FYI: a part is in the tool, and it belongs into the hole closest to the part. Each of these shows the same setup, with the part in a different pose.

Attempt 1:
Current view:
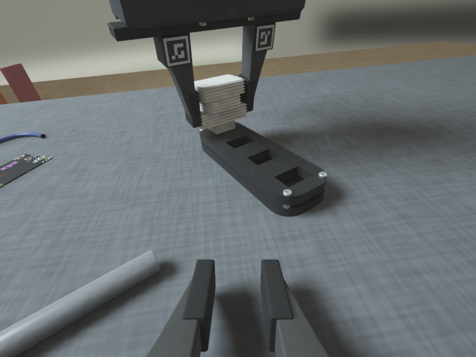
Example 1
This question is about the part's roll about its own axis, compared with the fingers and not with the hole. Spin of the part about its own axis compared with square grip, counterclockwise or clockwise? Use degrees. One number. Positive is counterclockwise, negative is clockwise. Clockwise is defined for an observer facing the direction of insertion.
0
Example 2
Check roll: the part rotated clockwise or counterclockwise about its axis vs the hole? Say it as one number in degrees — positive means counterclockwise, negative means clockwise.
0
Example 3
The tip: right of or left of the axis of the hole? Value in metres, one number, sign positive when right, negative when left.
-0.0001
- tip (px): [222, 129]
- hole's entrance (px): [222, 129]
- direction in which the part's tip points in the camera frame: [0.07, 0.81, 0.58]

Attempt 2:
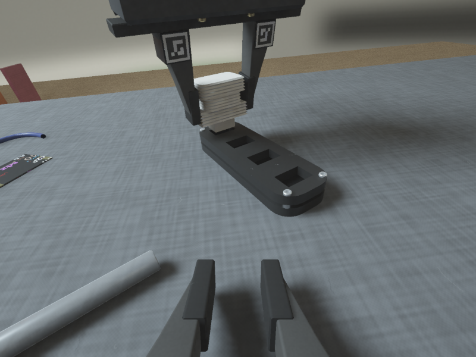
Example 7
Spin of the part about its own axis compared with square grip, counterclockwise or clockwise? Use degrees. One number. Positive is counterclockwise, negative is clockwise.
0
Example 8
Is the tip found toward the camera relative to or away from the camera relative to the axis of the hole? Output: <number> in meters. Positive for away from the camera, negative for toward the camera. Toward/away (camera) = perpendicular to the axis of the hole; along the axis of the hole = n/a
0.0000
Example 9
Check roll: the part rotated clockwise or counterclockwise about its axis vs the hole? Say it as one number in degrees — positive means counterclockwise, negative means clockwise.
0
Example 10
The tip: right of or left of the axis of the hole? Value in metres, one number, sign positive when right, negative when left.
0.0000
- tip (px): [221, 127]
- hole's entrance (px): [222, 129]
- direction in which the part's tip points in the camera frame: [0.07, 0.81, 0.59]

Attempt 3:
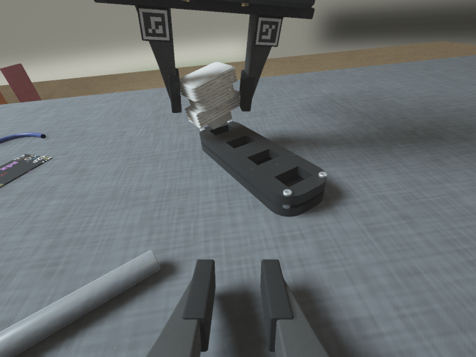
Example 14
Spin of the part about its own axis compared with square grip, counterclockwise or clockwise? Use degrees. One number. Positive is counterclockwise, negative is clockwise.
+25
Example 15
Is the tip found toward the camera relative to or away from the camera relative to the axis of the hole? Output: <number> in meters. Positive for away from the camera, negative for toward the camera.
-0.0038
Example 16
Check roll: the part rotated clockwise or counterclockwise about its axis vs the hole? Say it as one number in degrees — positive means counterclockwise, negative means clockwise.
+5
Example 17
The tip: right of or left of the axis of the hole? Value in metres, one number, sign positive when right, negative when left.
-0.0020
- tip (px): [218, 121]
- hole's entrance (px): [222, 129]
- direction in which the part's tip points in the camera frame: [0.18, 0.70, 0.69]

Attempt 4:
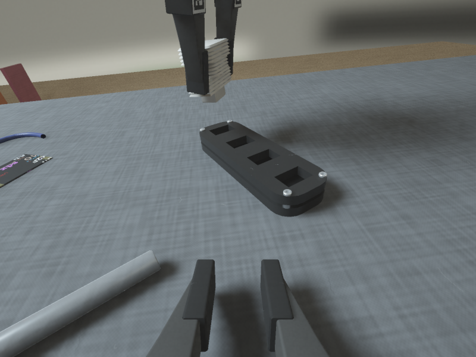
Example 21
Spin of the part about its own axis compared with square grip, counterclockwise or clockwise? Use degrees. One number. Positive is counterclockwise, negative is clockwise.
-1
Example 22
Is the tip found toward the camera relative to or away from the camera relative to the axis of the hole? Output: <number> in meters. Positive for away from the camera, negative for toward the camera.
+0.0064
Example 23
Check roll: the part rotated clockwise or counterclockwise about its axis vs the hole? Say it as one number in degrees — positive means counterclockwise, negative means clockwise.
+37
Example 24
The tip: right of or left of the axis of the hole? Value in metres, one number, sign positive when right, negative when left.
-0.0034
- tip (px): [214, 98]
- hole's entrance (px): [222, 129]
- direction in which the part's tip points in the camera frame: [0.13, 0.80, 0.59]

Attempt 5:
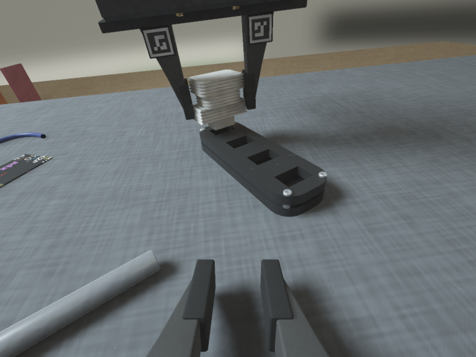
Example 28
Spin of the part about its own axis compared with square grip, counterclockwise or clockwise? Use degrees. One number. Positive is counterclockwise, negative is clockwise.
+22
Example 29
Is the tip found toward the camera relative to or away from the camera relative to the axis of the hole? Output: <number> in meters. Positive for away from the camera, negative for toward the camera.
0.0000
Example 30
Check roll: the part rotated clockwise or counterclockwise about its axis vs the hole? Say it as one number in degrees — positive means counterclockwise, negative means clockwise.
0
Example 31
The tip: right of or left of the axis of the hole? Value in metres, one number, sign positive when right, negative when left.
0.0000
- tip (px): [221, 125]
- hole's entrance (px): [222, 129]
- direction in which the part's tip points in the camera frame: [0.07, 0.81, 0.58]

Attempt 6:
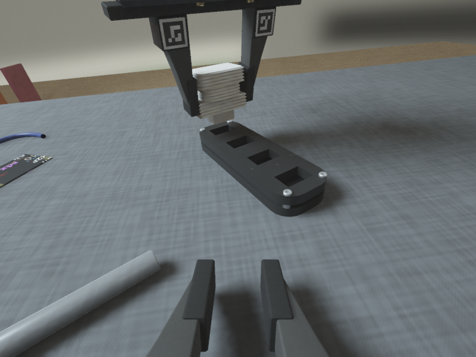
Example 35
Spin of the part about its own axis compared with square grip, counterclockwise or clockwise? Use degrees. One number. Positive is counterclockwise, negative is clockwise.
0
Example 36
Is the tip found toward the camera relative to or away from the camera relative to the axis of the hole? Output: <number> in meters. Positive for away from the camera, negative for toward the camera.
0.0000
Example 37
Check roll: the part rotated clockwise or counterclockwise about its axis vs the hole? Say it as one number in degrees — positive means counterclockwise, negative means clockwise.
0
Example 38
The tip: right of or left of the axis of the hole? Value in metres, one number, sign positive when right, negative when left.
0.0000
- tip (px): [221, 119]
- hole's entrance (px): [222, 129]
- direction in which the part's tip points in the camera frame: [0.07, 0.81, 0.58]

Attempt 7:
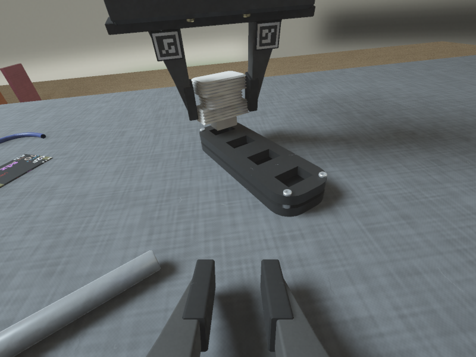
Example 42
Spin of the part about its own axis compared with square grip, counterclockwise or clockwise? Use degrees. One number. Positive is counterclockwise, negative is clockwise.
+18
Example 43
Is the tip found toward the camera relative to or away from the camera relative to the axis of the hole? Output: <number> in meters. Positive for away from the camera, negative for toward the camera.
+0.0016
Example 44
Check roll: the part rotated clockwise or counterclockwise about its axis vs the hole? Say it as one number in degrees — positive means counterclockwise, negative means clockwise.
-1
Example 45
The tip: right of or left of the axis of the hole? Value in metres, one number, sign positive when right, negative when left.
+0.0021
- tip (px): [224, 125]
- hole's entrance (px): [222, 129]
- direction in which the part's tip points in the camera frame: [0.08, 0.82, 0.56]

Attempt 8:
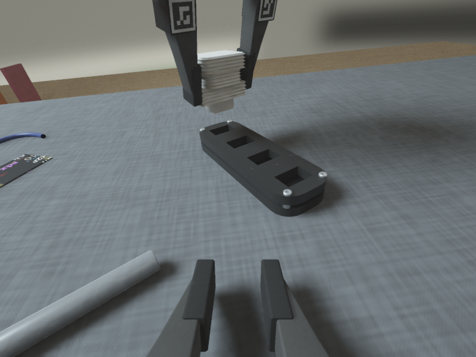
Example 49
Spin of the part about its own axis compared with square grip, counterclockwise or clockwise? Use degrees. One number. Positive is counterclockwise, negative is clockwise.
0
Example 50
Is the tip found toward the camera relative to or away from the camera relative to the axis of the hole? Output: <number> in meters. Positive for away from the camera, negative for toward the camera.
-0.0022
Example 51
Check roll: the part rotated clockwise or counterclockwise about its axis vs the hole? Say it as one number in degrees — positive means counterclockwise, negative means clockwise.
+9
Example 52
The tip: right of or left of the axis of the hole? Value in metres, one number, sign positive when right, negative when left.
+0.0001
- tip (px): [219, 109]
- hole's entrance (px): [222, 129]
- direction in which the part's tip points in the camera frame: [0.03, 0.82, 0.57]
